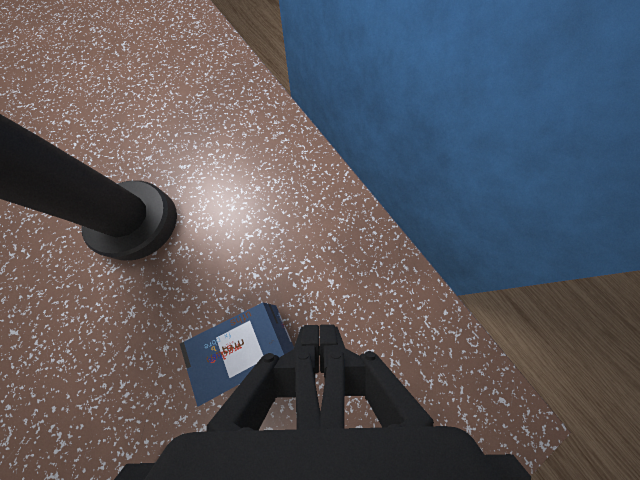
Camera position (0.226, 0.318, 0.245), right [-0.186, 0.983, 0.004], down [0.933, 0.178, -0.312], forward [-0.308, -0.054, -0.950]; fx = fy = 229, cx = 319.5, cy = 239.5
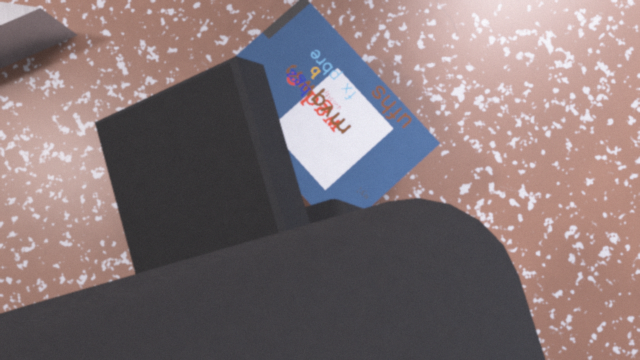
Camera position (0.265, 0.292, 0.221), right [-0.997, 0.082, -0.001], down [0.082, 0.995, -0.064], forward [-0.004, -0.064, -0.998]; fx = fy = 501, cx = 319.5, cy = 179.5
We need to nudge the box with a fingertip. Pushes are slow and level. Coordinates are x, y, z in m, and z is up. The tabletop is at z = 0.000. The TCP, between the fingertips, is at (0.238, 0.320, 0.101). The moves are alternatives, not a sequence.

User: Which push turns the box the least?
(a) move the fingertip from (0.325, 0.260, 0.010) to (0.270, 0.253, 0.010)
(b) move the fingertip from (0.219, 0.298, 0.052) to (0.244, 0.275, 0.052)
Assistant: (b)

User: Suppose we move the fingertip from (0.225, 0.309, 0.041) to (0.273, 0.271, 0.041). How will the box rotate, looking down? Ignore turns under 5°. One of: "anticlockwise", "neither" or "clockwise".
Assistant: clockwise

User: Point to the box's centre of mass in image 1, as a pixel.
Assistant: (244, 346)

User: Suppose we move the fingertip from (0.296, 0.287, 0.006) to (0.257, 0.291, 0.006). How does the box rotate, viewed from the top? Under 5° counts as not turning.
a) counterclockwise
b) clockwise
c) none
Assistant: a

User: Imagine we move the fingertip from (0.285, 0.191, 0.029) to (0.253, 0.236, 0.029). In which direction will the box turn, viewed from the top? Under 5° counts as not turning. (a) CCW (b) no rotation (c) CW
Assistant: c

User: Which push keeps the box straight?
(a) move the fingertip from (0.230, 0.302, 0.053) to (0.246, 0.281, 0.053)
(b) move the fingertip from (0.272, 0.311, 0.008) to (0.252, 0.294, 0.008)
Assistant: (a)
